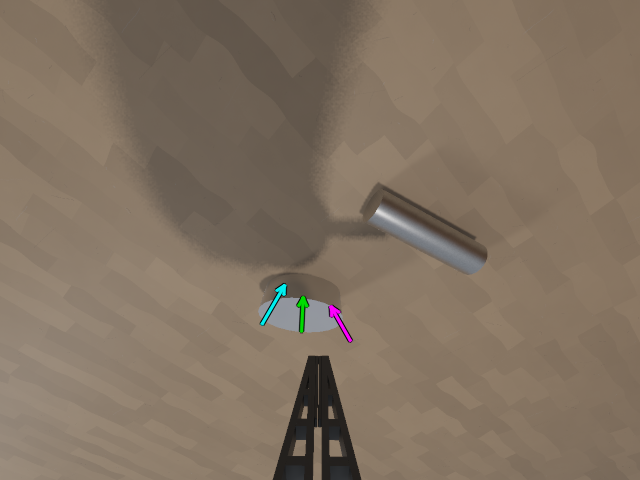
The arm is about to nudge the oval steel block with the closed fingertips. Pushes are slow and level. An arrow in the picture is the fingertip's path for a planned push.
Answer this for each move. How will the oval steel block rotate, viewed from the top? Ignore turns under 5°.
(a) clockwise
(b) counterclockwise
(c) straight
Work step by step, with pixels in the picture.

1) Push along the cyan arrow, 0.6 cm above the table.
Center of mass: [302, 302]
Path: [262, 323] to [284, 285]
Looking along the push, its line passes 2.0 cm left of the center of mass.
Pushing on the left turns it clockwise.
Answer: a
